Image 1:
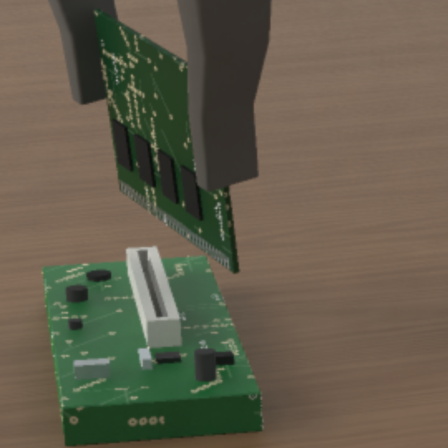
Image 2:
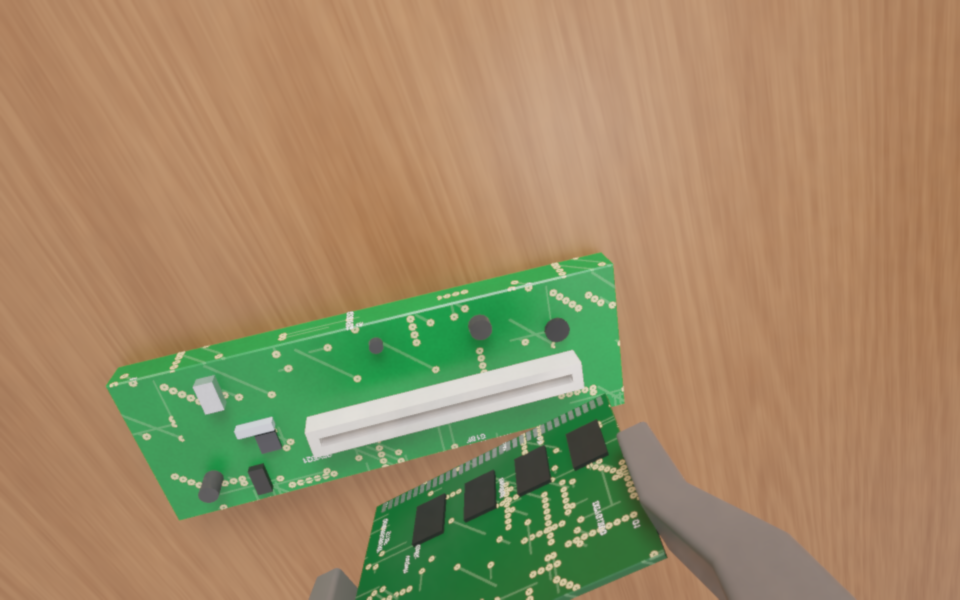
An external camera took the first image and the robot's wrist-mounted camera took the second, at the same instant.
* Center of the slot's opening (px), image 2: (449, 409)
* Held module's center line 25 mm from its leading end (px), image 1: (165, 142)
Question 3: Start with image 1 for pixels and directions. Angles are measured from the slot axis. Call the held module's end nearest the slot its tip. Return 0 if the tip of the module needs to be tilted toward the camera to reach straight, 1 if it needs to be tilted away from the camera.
0
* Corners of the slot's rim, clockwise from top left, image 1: (136, 250), (147, 249), (168, 316), (156, 317)
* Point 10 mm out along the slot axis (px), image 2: (454, 432)
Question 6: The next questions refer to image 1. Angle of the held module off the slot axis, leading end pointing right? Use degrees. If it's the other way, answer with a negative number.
+4
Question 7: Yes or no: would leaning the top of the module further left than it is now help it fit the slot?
no
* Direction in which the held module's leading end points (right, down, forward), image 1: [0.08, 0.85, 0.52]
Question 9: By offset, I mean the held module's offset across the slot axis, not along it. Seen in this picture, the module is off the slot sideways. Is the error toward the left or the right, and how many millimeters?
Toward the right, 7.6 mm
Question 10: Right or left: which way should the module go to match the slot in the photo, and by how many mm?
Left, 7.6 mm
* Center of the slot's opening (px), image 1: (151, 281)
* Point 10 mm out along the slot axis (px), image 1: (149, 245)
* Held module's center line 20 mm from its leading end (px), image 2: (488, 507)
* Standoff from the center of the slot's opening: 0.0117 m
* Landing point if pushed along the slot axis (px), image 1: (180, 273)
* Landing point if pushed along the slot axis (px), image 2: (479, 426)
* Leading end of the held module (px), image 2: (487, 453)
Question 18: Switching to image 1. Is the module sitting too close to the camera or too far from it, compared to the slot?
Too far
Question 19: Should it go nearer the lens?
Yes
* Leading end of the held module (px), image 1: (177, 230)
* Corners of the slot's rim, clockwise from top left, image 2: (318, 438), (572, 373), (573, 382), (322, 447)
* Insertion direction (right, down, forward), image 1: [0.03, 0.93, 0.36]
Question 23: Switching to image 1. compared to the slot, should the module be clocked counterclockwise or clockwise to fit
clockwise
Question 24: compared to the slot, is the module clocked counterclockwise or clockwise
counterclockwise
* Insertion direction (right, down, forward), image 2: [-0.18, -0.41, 0.89]
